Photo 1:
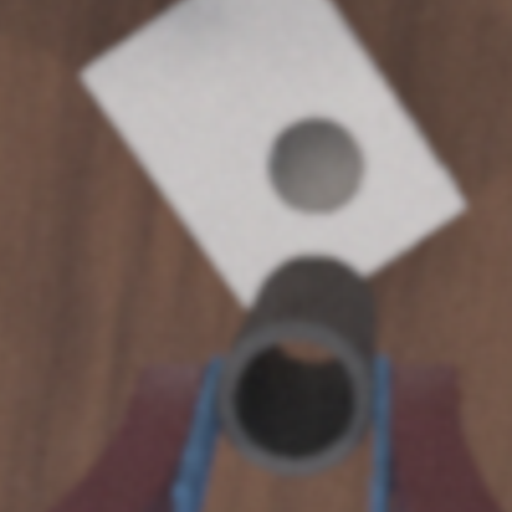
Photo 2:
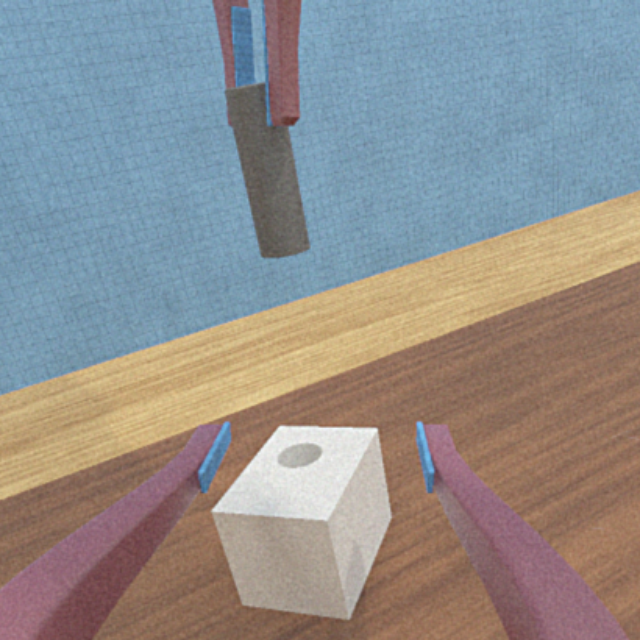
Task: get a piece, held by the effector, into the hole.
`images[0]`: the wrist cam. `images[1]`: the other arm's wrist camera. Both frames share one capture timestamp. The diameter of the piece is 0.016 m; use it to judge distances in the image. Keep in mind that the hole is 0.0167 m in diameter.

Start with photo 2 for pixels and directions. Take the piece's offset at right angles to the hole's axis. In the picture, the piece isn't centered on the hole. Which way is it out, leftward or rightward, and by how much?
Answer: Rightward, 10 mm
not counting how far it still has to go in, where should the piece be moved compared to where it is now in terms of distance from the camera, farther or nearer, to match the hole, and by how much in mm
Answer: nearer, 8 mm
